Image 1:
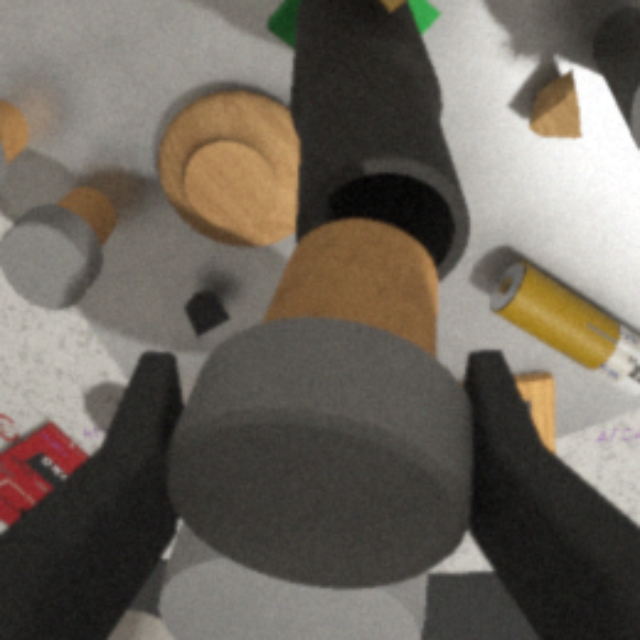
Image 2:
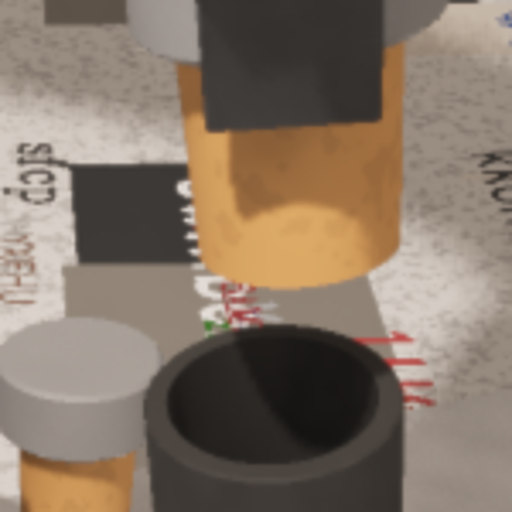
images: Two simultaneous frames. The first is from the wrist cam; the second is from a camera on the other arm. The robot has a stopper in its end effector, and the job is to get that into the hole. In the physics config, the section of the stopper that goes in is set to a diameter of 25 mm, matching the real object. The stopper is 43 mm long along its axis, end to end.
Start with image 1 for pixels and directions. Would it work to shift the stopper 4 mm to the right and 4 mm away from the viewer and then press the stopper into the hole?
No. Tilt the stopper's rear end 10° to the right, pivoting on its leading end. Then make that move, and slide it straight in.
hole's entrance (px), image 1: (383, 235)
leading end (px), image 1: (361, 282)
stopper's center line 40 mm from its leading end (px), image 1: (315, 495)
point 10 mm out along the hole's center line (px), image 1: (387, 268)
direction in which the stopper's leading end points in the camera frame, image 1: [0.17, -0.47, 0.87]
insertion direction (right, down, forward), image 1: [0.00, -0.46, 0.89]
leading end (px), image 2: (299, 245)
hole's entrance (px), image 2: (271, 397)
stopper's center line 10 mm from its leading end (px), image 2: (294, 166)
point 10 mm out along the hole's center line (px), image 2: (268, 331)
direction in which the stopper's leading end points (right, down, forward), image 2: [0.15, 0.87, 0.47]
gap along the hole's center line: 19 mm
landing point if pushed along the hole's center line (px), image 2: (303, 372)
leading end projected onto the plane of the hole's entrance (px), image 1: (356, 216)
